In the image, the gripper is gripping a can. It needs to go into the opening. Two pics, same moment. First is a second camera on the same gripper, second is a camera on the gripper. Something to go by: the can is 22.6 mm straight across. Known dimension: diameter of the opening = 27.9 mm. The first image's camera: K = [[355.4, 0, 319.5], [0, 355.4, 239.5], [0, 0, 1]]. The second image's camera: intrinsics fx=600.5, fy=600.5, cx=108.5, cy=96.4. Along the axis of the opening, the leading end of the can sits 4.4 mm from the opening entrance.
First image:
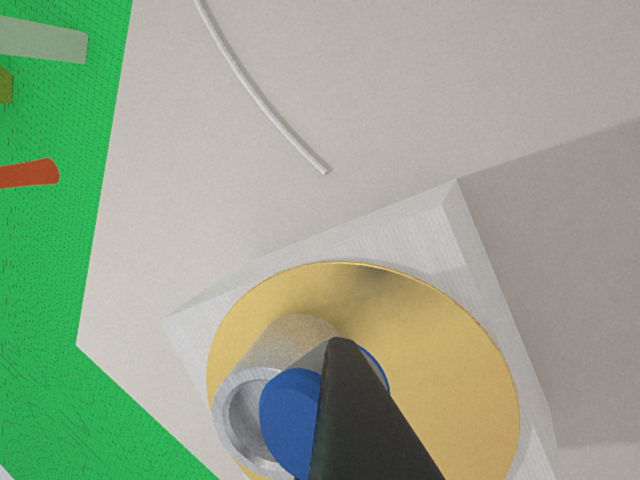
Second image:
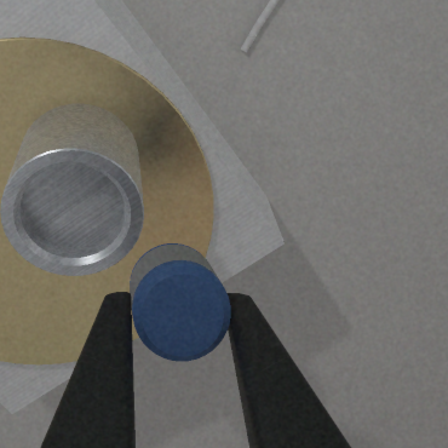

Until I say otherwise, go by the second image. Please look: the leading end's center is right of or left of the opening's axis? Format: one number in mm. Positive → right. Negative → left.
25.7

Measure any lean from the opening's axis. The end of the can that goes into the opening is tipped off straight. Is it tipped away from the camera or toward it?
away

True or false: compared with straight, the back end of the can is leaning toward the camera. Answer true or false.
true

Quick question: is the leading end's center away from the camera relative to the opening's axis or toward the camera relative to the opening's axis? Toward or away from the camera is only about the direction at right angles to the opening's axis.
away

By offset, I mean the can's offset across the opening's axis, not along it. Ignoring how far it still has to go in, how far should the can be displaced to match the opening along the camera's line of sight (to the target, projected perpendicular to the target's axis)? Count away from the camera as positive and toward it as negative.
-18.6 mm
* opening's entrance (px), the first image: (270, 426)
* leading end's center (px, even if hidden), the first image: (349, 380)
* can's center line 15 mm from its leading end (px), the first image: (318, 413)
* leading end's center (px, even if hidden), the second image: (171, 284)
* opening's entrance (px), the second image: (72, 215)
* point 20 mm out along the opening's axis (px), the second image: (66, 258)
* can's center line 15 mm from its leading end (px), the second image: (178, 303)
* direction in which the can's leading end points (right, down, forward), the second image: [-0.01, 0.00, 1.00]
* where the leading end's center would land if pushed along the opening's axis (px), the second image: (170, 274)
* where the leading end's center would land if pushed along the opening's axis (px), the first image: (352, 370)
